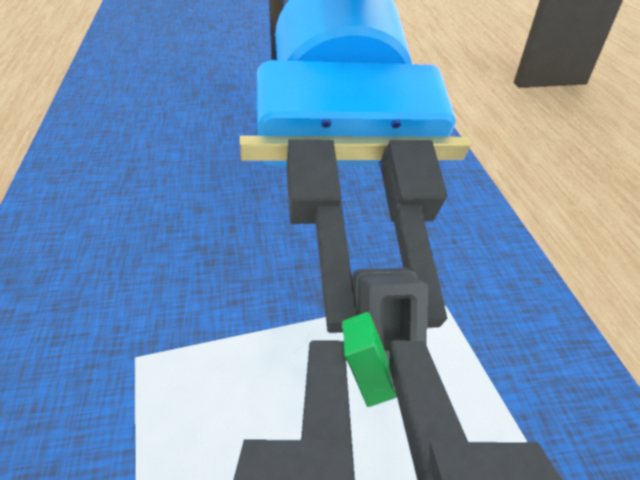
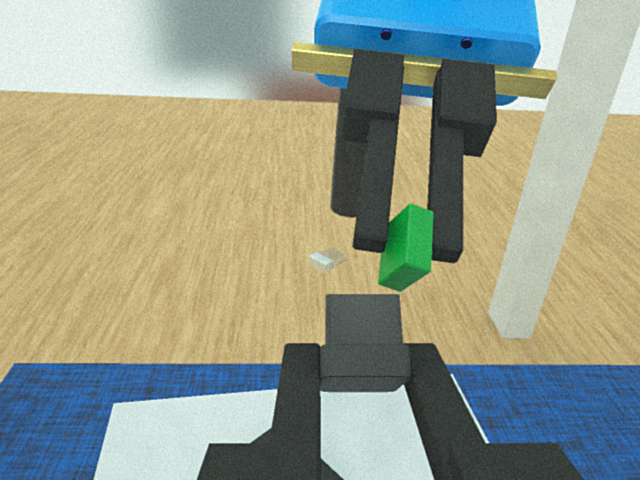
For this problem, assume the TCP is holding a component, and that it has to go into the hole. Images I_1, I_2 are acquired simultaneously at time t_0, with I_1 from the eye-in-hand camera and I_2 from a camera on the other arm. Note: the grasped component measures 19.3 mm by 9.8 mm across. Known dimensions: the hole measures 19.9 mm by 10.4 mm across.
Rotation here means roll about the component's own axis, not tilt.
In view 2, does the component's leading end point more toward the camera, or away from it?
toward
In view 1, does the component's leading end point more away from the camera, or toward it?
away
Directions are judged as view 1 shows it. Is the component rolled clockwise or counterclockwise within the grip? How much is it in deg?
22 deg counterclockwise
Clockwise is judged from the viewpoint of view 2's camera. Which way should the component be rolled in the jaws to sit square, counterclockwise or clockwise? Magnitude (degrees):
22 deg counterclockwise
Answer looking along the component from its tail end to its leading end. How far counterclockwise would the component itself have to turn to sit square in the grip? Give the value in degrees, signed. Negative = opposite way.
-22
